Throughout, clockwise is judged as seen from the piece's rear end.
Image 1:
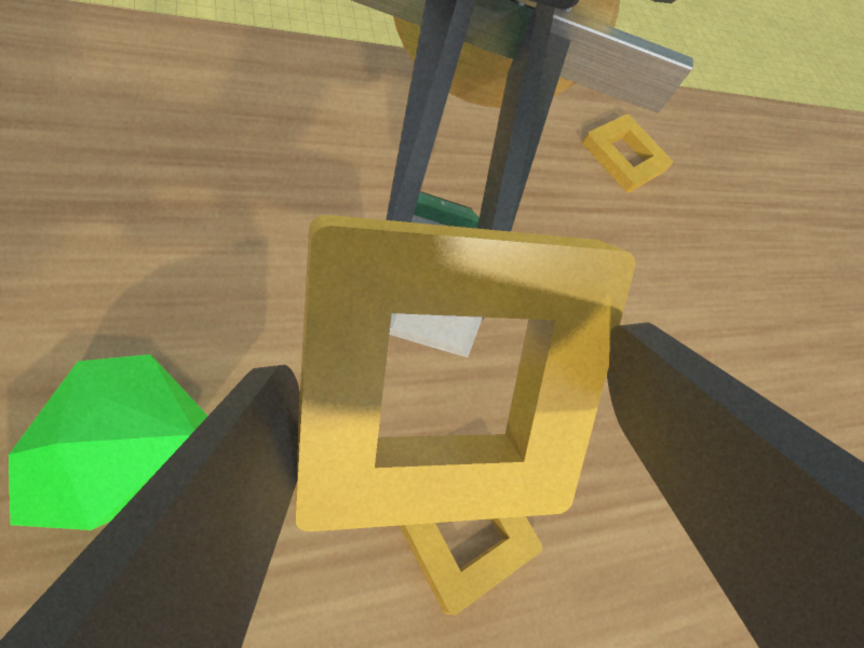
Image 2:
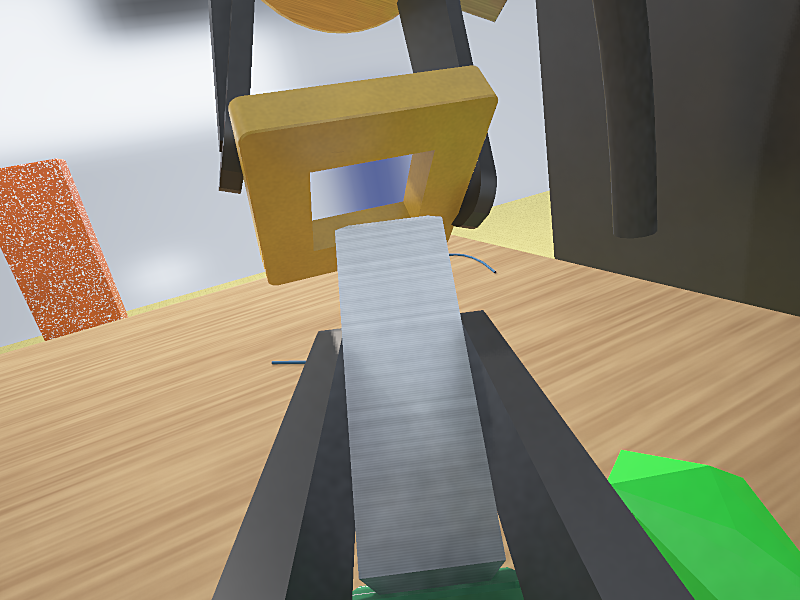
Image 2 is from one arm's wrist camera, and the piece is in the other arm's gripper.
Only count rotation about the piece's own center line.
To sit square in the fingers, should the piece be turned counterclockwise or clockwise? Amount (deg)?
15° counterclockwise
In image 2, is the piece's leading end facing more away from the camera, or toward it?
toward
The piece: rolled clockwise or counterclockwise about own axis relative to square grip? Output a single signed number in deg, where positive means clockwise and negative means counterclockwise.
15
